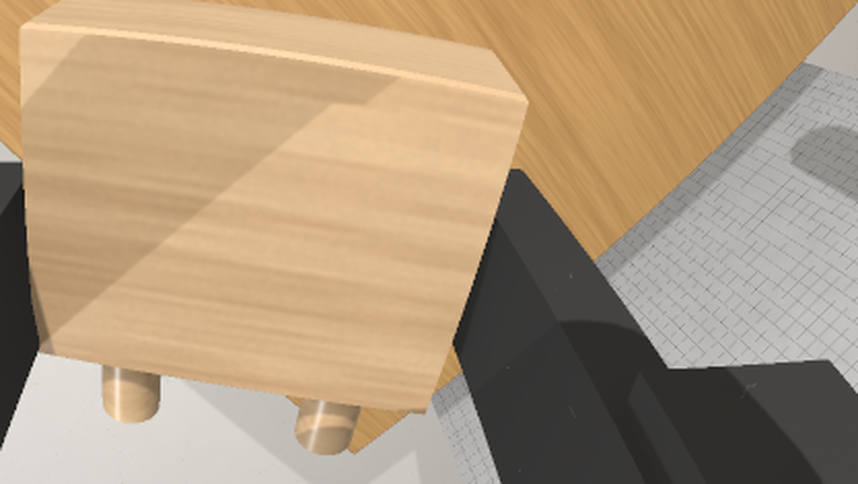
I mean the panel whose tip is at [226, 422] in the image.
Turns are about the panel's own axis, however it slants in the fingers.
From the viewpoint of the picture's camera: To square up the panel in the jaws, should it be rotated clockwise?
No

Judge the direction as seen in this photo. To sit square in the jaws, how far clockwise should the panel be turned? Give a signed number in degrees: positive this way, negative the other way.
-6

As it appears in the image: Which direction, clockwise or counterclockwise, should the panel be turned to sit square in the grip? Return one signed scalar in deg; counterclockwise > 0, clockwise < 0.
6

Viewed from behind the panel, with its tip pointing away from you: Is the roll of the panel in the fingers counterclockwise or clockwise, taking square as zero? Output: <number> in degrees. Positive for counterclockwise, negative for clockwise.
-6
